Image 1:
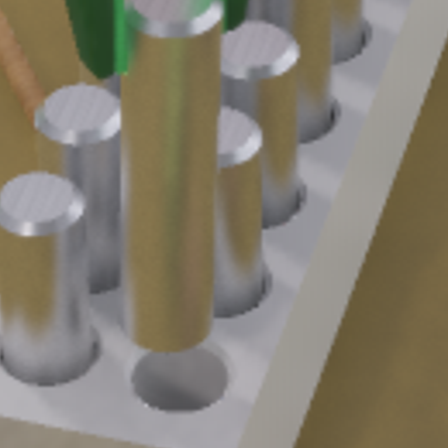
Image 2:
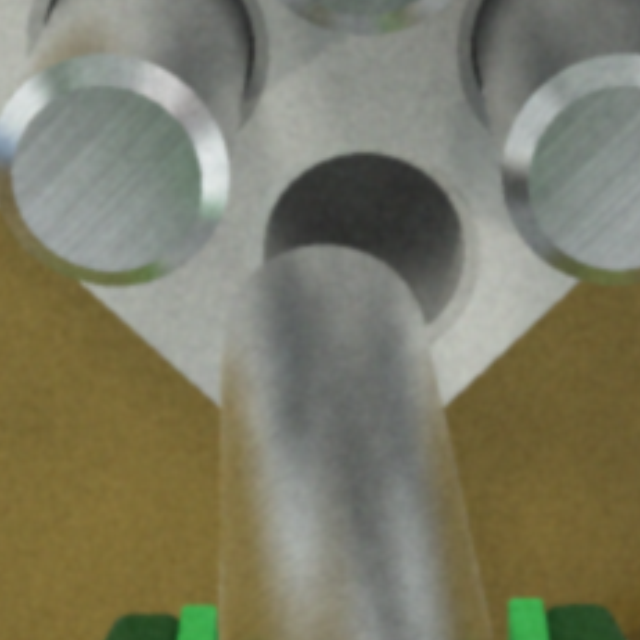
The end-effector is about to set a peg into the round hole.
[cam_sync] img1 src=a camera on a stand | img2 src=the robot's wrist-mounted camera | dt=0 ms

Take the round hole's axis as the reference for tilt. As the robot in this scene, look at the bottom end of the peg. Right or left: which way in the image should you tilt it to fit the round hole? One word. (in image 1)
right
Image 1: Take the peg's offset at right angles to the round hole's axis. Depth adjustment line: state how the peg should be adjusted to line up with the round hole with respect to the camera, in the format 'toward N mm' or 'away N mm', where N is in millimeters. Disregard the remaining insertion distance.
away 3.5 mm
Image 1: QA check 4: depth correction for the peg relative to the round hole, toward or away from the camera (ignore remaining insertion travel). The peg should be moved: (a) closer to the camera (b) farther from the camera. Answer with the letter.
b
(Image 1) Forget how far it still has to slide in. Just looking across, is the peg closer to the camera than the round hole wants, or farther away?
closer
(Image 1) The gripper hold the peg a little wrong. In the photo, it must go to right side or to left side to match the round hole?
Right side
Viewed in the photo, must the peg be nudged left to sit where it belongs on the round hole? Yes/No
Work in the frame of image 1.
No
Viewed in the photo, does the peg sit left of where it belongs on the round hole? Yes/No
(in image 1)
Yes
